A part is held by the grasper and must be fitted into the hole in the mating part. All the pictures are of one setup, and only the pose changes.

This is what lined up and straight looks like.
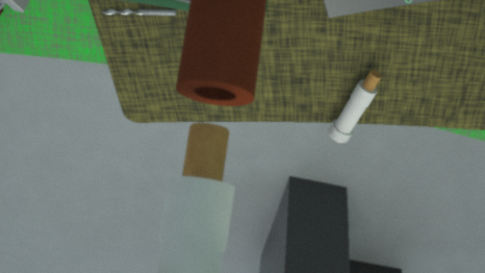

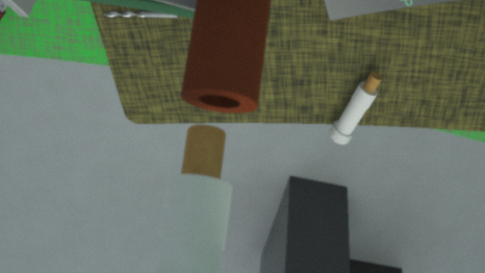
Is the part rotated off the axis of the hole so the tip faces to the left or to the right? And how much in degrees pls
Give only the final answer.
Left, 0.8°
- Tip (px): [206, 131]
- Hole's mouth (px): [219, 101]
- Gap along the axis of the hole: 8.2 mm

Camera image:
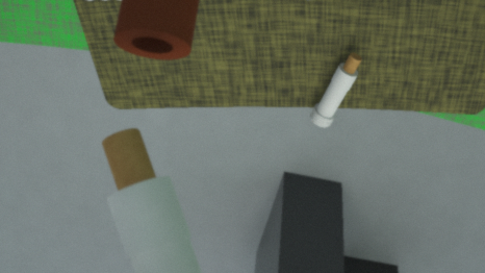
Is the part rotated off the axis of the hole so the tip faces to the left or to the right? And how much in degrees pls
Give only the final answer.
Left, 28.0°
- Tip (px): [120, 135]
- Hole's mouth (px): [152, 45]
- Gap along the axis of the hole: 25.6 mm

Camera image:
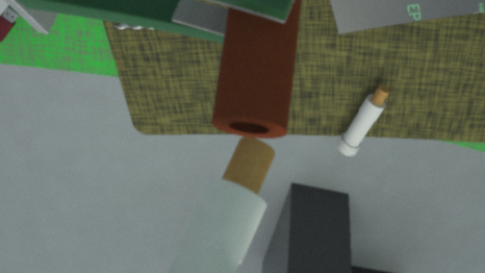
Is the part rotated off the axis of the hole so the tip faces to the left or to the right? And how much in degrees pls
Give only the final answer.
Right, 15.5°
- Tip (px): [257, 146]
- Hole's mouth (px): [249, 128]
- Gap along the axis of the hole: 5.0 mm

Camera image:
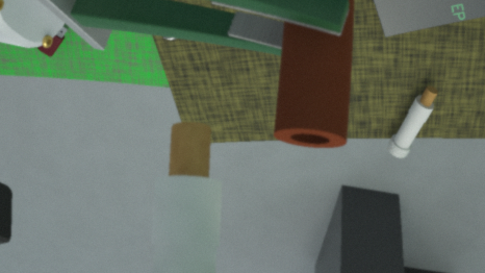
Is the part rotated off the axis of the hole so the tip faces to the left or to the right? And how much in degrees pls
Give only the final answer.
Left, 4.5°
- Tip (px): [191, 126]
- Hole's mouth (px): [310, 139]
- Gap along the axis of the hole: 3.4 mm

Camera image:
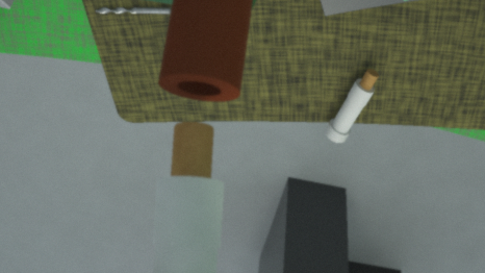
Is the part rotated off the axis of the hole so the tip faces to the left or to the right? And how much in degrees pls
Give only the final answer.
Left, 4.9°
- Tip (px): [194, 126]
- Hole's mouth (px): [199, 88]
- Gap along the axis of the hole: 8.5 mm

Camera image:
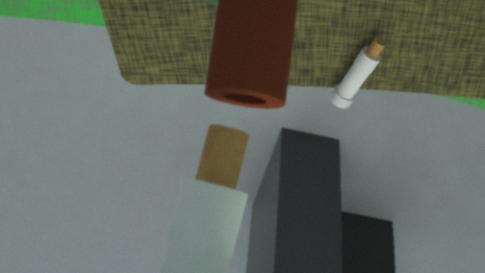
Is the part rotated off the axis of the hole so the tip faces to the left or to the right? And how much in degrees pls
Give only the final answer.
Right, 6.1°
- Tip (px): [229, 129]
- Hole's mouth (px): [244, 99]
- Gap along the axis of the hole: 8.8 mm

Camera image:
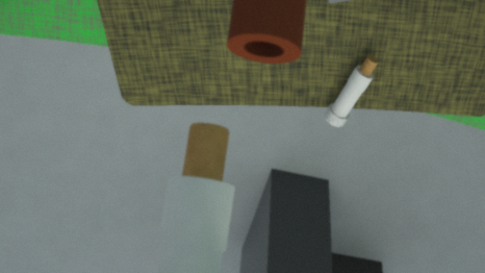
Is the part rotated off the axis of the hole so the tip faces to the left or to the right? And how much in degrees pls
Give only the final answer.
0.0°
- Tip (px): [209, 127]
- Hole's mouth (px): [263, 49]
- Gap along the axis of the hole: 26.1 mm
